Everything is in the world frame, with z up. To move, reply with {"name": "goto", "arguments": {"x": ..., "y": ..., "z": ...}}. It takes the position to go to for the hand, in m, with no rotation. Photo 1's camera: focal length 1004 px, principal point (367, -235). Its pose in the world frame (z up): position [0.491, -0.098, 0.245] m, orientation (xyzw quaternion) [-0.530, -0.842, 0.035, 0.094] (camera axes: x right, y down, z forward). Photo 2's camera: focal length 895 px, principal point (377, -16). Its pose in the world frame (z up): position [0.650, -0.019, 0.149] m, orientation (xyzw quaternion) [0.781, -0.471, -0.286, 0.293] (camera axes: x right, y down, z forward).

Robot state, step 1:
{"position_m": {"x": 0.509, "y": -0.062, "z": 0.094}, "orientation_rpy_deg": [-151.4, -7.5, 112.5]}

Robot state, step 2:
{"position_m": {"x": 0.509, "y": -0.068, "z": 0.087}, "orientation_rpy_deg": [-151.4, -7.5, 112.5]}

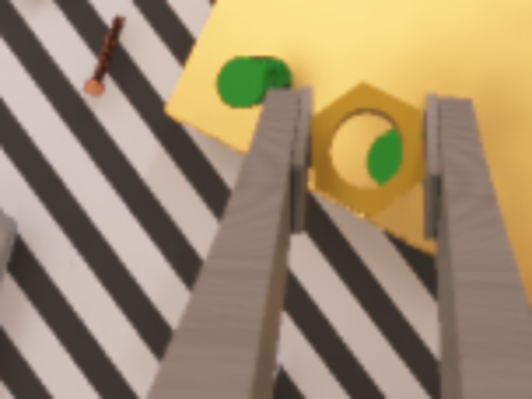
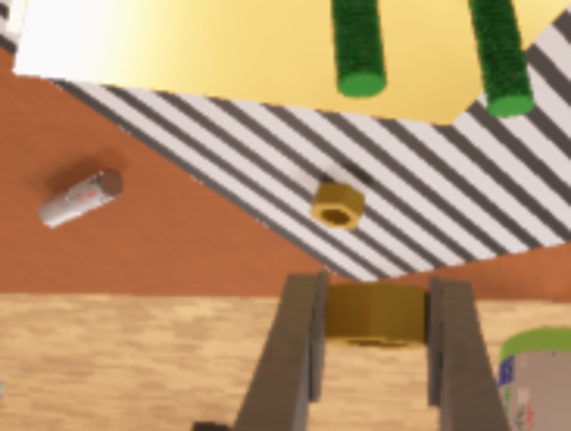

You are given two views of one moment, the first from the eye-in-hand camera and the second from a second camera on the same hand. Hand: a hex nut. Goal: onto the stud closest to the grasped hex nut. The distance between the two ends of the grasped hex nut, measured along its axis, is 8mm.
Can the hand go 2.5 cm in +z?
{"name": "goto", "arguments": {"x": 0.509, "y": -0.068, "z": 0.112}}

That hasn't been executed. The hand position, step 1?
{"x": 0.509, "y": -0.062, "z": 0.094}

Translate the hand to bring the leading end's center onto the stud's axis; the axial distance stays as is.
{"name": "goto", "arguments": {"x": 0.513, "y": -0.066, "z": 0.087}}
